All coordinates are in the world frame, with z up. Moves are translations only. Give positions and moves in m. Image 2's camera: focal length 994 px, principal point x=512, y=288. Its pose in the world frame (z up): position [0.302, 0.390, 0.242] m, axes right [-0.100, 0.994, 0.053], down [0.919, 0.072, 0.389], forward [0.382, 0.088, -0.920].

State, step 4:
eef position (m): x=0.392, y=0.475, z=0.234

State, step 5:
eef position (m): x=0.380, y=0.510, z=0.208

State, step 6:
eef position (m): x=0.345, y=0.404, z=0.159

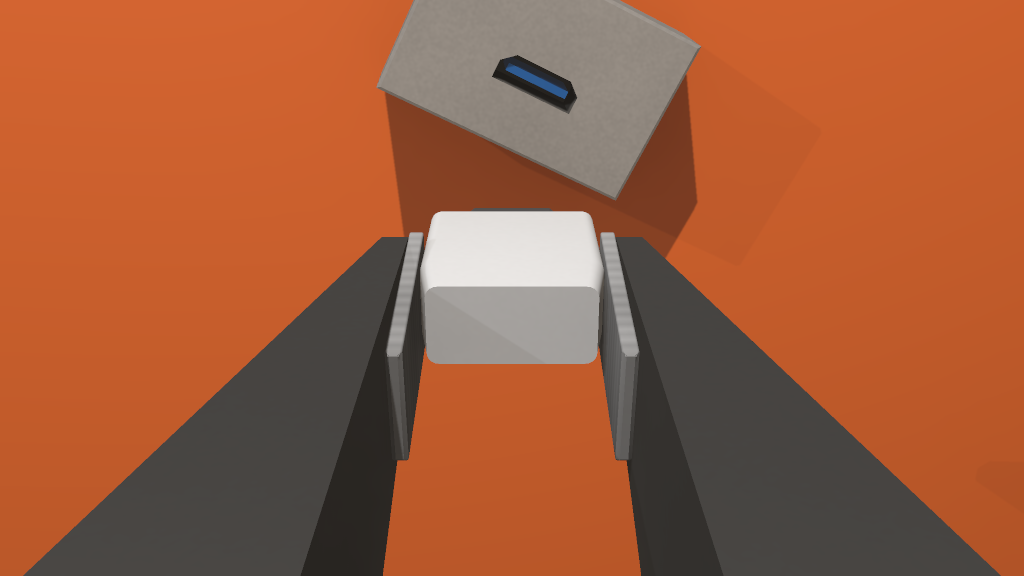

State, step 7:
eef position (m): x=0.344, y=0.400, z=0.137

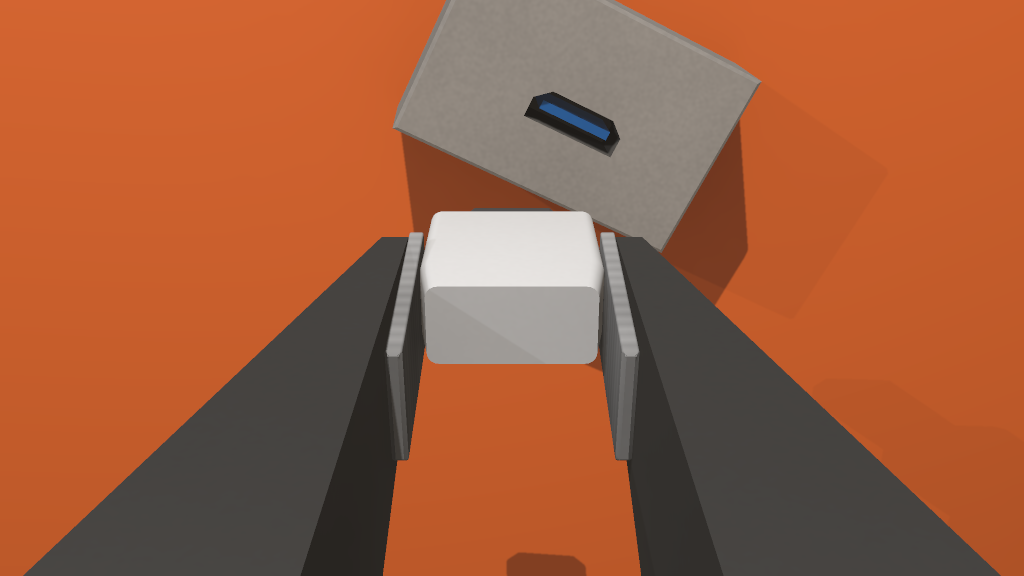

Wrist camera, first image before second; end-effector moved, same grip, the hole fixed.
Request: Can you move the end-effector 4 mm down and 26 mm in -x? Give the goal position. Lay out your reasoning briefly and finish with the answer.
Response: Now at x=0.344, y=0.400, z=0.137
Move by x=-0.026, y=0.000, z=-0.004
x: 0.344 - 0.026 = 0.318
y: 0.400 + 0.000 = 0.400
z: 0.137 - 0.004 = 0.133
So: x=0.318, y=0.400, z=0.133
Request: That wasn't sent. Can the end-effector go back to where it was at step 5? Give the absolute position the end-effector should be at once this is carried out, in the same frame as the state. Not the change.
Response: x=0.380, y=0.510, z=0.208
